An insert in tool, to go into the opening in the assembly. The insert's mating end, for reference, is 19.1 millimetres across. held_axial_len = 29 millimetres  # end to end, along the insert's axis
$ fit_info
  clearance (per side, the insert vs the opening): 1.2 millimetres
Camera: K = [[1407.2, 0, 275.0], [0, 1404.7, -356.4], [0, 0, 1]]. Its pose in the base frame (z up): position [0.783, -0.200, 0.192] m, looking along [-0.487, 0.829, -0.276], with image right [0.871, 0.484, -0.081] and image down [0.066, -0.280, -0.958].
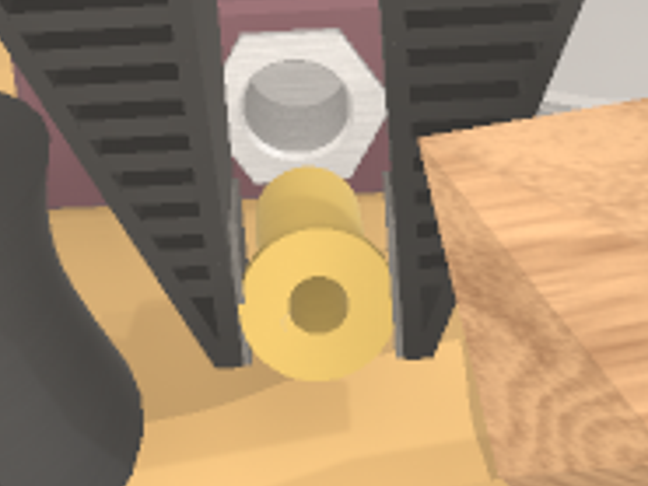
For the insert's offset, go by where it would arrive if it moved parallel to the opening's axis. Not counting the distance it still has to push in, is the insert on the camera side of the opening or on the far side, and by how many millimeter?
On the far side, 3.1 mm.

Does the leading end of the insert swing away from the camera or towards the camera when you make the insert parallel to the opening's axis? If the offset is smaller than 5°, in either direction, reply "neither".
Towards

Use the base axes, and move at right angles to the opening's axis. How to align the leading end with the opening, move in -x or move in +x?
-x

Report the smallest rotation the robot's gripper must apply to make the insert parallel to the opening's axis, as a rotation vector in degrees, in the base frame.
[10, 5, -5]

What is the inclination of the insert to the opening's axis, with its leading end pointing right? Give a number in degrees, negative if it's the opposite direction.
-3.6

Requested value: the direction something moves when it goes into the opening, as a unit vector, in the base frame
[-0.46, 0.89, 0.00]

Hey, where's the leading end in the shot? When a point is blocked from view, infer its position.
[307, 216]

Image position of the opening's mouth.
[295, 110]

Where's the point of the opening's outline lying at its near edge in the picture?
[296, 63]

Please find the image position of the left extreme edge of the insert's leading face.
[255, 216]

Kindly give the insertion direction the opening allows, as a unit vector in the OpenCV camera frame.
[0.03, -0.28, 0.96]

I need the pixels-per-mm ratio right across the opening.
5.0

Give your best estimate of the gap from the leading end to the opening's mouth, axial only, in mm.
27.8 mm

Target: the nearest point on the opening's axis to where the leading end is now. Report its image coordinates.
[293, 201]

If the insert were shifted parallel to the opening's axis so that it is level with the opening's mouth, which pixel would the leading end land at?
[308, 124]

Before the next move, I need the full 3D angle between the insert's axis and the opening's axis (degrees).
12.3°
